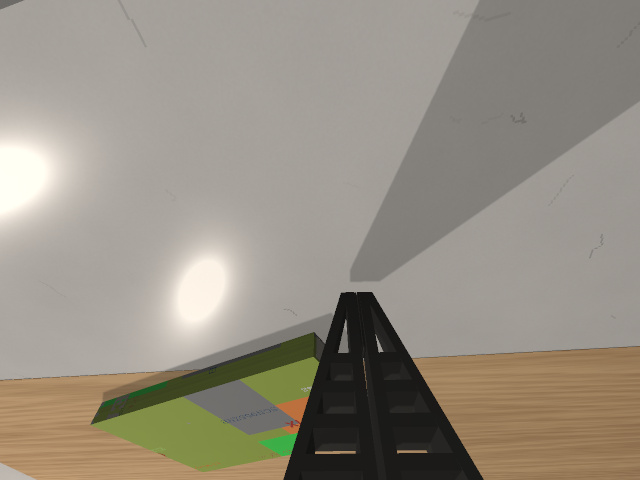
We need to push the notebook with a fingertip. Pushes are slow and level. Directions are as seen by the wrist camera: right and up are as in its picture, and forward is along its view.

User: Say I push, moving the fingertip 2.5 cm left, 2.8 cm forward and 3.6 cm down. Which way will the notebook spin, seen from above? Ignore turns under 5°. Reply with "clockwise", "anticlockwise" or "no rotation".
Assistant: no rotation
